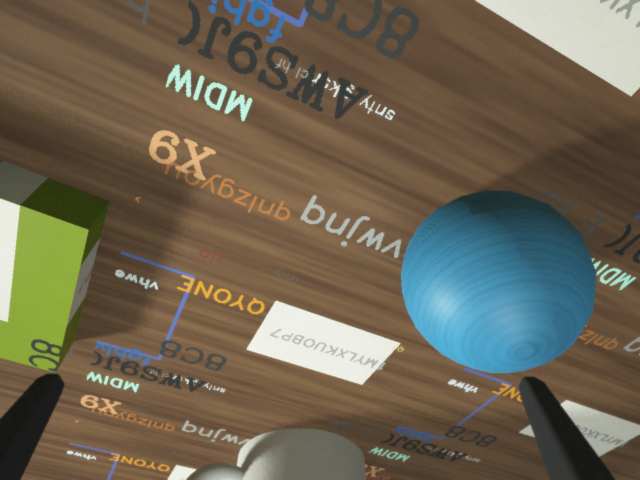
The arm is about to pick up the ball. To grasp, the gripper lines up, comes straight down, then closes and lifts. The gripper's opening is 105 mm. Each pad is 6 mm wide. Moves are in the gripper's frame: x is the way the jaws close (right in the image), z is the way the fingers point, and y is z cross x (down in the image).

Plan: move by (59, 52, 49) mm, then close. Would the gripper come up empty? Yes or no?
Yes

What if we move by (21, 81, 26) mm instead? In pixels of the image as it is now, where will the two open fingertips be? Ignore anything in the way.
(221, 445) and (491, 448)

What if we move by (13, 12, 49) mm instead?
(182, 274) and (497, 276)

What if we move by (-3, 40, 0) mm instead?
(101, 462) and (470, 465)

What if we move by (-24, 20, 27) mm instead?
(51, 341) and (392, 343)

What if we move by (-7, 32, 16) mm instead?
(103, 396) and (450, 399)

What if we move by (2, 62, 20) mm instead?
(159, 436) and (457, 439)
